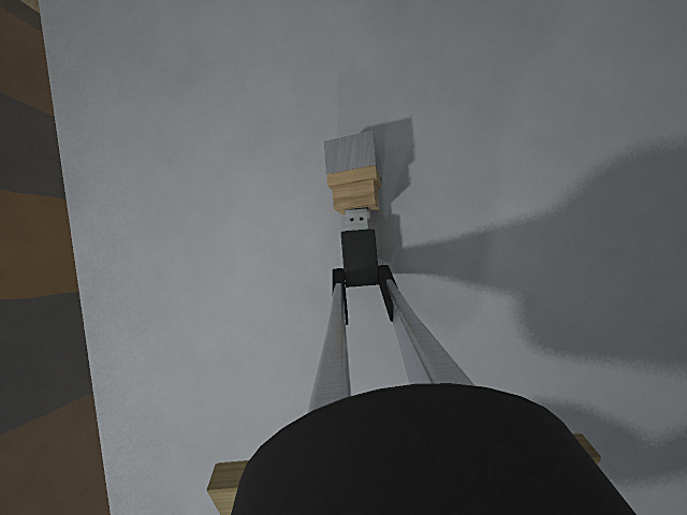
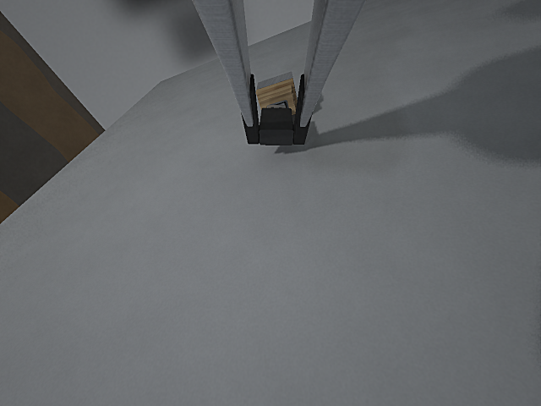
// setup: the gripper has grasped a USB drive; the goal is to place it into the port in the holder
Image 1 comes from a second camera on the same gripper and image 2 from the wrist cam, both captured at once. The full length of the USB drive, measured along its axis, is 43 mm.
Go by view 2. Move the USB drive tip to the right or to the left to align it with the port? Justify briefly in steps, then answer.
Tip at (276, 108), port at (277, 107)
Gap along the axis ≈ 0.2 mm
Pushed straight in, it lands at (276, 107)
Its miss has a component of 1.4 px to the left
Scale that way ≈ 1.47 px/mm
Offset = 1.4 / 1.47 = 1.0 mm
Answer: right
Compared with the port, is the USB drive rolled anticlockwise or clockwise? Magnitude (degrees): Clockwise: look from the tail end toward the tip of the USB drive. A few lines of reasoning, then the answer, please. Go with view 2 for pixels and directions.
Across its tip, its midline runs from (267, 108) to (285, 108)
Matched to the port, that would run from (267, 110) to (284, 105)
So it's rolled about 17° clockwise
Answer: clockwise, 17°
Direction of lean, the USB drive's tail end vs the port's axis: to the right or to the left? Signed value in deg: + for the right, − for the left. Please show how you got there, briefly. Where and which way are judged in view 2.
Tip at (276, 108)
30 mm back along its center line: (276, 127)
If it were straight, that would be at (275, 127)
The difference has a component of 0.3 px to the right
At about 1.74 px/mm, that's 0.3 / 1.74 = 0.2 mm
Its tail end leans asin(0.2 / 30) = 0° that way
Answer: 0
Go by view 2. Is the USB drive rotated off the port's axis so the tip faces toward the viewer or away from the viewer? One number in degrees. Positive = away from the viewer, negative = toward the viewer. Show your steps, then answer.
Tip at (276, 108)
30 mm back along its center line: (276, 127)
If it were straight, that would be at (275, 127)
The difference has a component of 0.1 px away from the viewer
At about 1.69 px/mm, that's 0.1 / 1.69 = 0.1 mm
Its tail end leans asin(0.1 / 30) = 0° that way
Answer: 0
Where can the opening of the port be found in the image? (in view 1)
(357, 209)
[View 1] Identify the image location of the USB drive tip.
(355, 210)
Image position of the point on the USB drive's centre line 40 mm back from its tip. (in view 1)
(361, 281)
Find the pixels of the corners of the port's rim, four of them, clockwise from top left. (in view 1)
(345, 210), (367, 207), (369, 209), (347, 212)
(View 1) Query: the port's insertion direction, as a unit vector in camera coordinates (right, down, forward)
[-0.07, -1.00, 0.07]
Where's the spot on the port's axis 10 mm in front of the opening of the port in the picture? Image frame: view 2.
(277, 113)
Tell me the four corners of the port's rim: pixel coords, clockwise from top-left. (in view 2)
(267, 106), (285, 101), (287, 108), (269, 113)
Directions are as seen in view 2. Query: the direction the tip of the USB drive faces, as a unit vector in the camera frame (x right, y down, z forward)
[0.02, -0.70, 0.72]
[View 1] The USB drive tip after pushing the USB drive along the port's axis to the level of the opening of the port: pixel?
(355, 209)
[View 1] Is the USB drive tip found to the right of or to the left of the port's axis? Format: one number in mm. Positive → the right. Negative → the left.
-0.9
